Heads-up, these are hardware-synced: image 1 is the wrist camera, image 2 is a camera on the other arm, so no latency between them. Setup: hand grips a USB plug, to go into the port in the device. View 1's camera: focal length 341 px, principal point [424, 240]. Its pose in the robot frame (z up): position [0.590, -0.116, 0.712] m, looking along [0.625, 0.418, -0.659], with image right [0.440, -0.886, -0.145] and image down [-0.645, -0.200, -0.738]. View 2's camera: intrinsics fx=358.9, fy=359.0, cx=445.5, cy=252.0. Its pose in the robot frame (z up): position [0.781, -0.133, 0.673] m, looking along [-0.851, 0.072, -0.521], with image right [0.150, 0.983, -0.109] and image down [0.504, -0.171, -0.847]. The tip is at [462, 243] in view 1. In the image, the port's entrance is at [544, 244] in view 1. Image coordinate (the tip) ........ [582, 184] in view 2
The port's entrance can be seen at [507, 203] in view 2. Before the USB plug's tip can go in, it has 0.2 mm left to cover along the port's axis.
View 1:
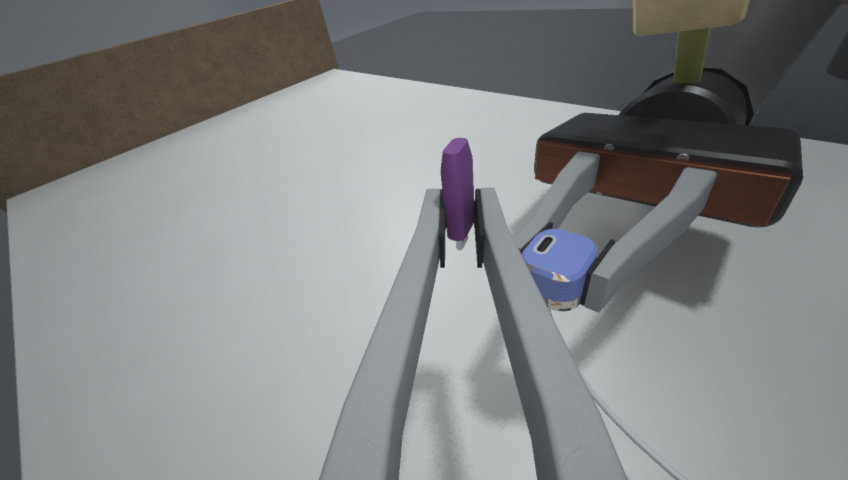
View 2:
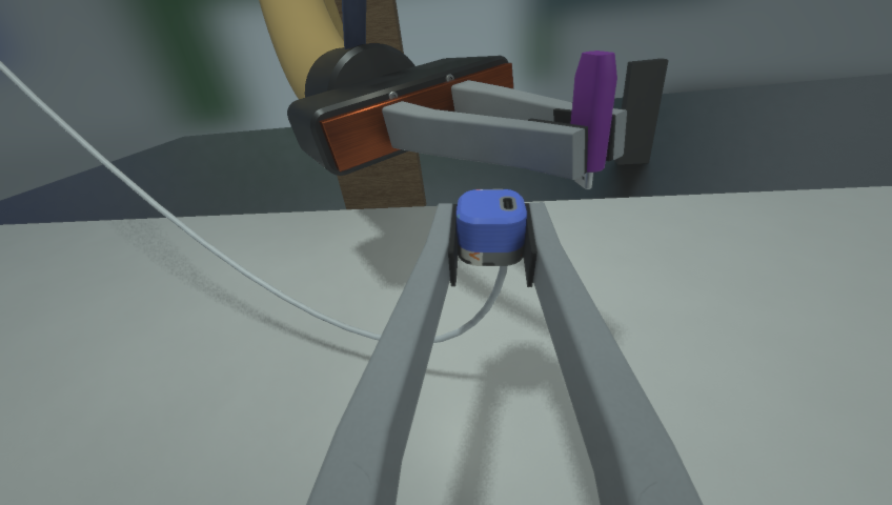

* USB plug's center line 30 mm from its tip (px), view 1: [457, 171]
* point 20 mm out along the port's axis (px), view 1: [547, 195]
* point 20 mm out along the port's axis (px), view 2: [510, 137]
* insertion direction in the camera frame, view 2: [0.05, 0.84, 0.53]
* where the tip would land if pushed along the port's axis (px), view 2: [582, 185]
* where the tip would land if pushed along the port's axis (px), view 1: [462, 244]

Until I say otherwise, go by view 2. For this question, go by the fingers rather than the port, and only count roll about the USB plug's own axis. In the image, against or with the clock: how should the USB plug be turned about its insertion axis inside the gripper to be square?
against the clock

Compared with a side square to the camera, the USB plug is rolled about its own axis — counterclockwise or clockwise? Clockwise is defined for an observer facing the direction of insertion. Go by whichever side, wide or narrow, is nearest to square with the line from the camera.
counterclockwise

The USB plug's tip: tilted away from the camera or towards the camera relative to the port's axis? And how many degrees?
away, 2 deg

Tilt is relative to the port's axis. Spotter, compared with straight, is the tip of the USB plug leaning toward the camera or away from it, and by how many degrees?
Away from the camera, 2°

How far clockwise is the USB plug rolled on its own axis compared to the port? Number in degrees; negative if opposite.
-16

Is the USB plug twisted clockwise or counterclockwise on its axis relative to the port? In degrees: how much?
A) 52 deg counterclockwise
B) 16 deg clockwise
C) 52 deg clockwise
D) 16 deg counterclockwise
D

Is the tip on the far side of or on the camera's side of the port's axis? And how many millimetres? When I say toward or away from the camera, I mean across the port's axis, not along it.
far side, 18.1 mm

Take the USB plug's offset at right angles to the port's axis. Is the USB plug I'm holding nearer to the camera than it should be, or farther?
It's farther than it should be.

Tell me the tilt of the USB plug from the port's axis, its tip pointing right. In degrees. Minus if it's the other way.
+3

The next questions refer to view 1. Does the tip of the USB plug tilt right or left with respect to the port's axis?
left

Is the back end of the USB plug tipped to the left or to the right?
right
